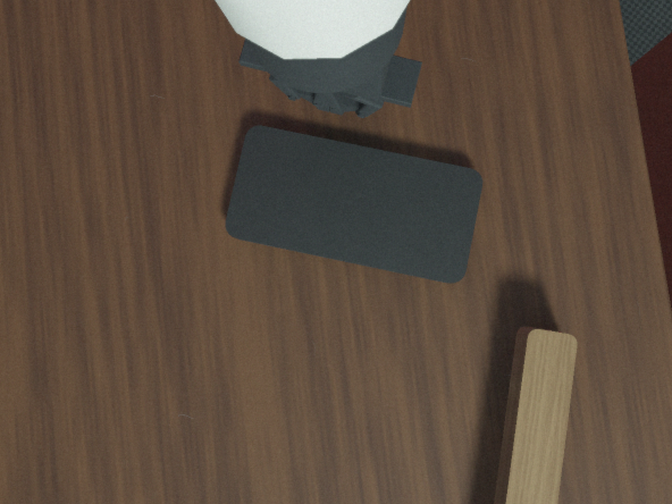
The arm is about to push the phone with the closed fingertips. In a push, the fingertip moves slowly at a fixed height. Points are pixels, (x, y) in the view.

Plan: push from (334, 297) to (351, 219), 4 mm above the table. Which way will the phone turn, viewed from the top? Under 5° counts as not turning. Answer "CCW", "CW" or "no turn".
no turn
